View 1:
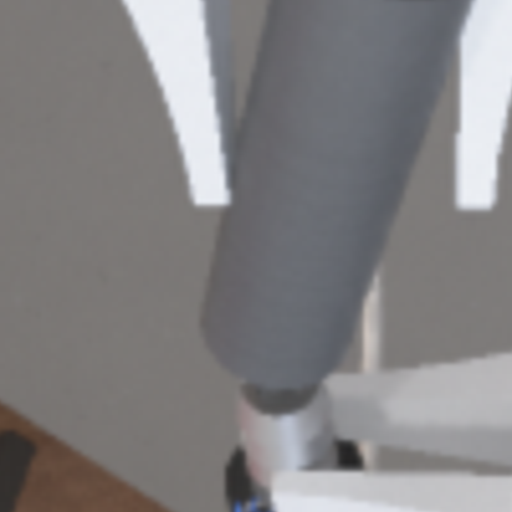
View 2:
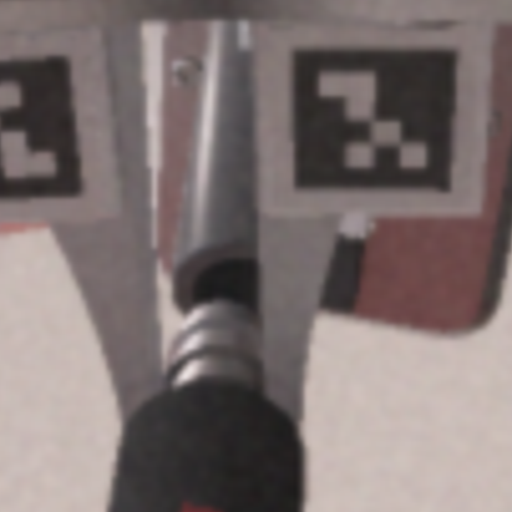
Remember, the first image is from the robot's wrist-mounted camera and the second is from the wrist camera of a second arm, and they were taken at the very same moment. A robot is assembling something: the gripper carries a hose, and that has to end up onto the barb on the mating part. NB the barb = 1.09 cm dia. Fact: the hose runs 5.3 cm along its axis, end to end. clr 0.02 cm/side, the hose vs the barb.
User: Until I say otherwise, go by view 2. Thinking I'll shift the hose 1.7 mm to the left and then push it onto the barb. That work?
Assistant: Not yet. Swing the hose's rear end 14° further from the camera, pivoting on its leading end. Then make that move, and guide it straight on.
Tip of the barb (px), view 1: [280, 384]
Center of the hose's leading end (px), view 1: [276, 327]
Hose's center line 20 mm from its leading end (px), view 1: [310, 203]
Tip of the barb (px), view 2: [224, 336]
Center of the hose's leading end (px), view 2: [245, 294]
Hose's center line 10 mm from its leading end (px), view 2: [251, 228]
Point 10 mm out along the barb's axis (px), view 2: [229, 284]
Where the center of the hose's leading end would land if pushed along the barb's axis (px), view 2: [241, 336]
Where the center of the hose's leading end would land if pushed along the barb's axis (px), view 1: [282, 371]
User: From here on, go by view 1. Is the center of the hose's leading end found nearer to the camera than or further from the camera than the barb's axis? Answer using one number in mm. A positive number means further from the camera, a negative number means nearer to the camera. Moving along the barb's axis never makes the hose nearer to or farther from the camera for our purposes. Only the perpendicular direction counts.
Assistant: 1.6
